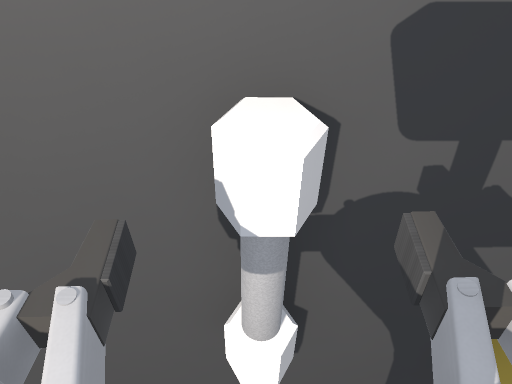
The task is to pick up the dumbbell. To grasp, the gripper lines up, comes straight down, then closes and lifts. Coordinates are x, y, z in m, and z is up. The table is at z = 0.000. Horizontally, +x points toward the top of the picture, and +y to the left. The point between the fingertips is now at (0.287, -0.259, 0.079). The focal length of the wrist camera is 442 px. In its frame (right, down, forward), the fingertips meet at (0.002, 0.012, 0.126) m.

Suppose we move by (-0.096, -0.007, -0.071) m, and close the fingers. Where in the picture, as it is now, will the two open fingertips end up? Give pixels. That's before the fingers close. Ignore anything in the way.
(203, 254) and (341, 250)

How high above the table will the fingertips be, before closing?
0.008 m

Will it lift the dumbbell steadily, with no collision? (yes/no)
yes
